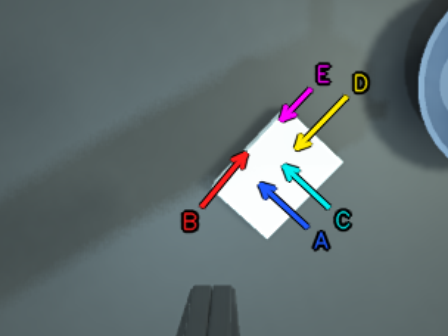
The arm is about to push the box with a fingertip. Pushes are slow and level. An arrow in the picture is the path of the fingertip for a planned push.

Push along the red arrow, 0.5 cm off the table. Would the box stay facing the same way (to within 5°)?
No.
